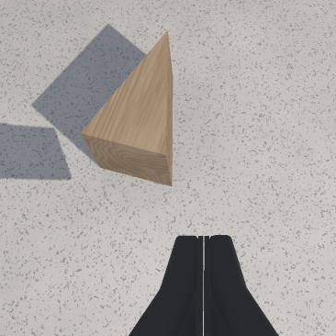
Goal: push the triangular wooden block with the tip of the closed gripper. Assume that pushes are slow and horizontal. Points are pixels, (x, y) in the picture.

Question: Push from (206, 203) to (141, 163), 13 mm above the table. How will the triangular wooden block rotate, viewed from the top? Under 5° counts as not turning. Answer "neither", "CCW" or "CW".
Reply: CW
